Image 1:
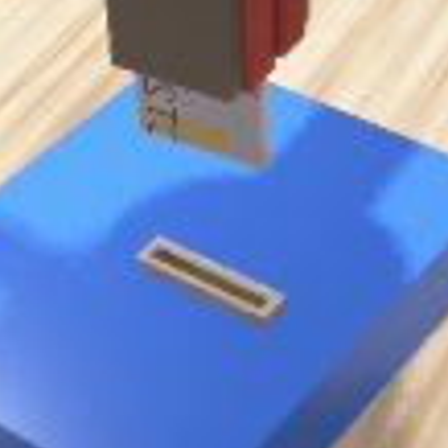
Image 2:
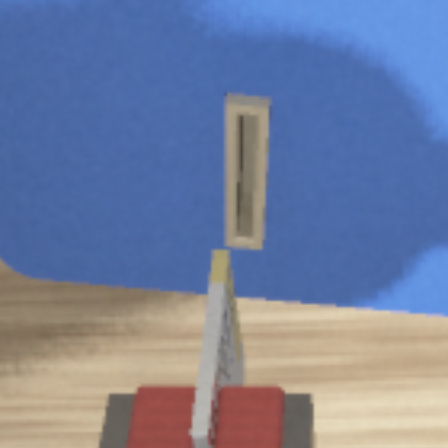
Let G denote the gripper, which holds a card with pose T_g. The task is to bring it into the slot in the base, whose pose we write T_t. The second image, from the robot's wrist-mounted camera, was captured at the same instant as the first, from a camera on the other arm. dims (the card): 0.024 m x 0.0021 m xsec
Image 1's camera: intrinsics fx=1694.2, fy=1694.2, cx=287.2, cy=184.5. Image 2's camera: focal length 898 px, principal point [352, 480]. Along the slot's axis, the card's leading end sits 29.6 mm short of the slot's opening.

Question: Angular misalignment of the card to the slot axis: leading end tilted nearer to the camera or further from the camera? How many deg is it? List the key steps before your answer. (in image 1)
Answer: If it were straight, the card would be seen about 52° from end-on
It's seen about 52° from end-on
Its rear end leans 52 - 52 = 0°
Answer: 0 degrees
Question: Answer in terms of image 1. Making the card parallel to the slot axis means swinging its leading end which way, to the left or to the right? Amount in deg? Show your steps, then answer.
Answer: Leading end at [202, 147]
10 mm back along its center line: [200, 99]
If it were straight, that would be at [199, 99]
The difference has a component of 0.6 px to the right
At about 6.09 px/mm, that's 0.6 / 6.09 = 0.1 mm
Its rear end leans asin(0.1 / 10) = 1° that way, so its leading end points to the left
Answer: 1 degree right
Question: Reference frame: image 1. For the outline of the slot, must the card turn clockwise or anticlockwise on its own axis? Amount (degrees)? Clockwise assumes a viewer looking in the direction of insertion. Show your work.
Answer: Across its leading end, its midline runs from [142, 126] to [265, 168]
Matched to the slot, that would run from [146, 122] to [260, 172]
So it's rolled about 7° anticlockwise
Answer: 7 degrees clockwise
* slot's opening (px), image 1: [209, 275]
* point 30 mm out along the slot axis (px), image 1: [202, 144]
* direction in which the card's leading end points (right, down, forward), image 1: [0.00, 0.77, 0.64]
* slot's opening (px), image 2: [245, 182]
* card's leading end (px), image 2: [230, 310]
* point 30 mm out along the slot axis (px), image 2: [230, 312]
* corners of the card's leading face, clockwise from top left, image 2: [213, 249], [228, 249], [245, 363], [232, 363]
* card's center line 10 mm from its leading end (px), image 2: [225, 361]
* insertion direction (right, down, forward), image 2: [0.01, -0.83, 0.56]
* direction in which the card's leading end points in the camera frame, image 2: [0.00, -0.83, 0.55]
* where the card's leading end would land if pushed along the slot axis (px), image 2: [245, 183]
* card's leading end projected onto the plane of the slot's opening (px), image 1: [210, 276]
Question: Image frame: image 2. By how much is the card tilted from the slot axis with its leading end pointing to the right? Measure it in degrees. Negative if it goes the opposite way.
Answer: -1
